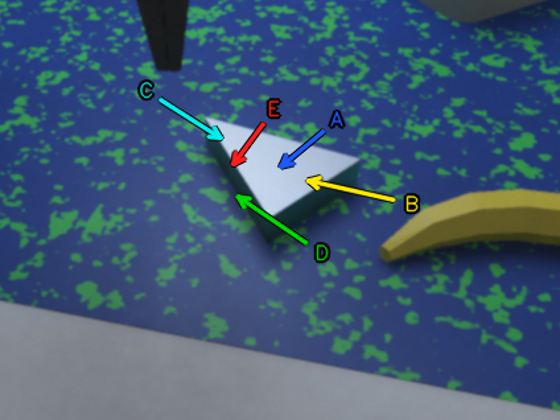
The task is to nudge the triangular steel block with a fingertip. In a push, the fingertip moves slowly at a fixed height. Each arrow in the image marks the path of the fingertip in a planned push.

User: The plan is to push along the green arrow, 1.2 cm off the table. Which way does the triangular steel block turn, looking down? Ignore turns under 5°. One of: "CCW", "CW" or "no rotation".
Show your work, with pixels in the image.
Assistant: The push goes from [306, 242] to [238, 196].
In the image, it goes mostly left.
The center of mass is at [276, 175].
The push's line passes below the center of mass.
Pushing left, below the center of mass, turns it clockwise.
Answer: CW
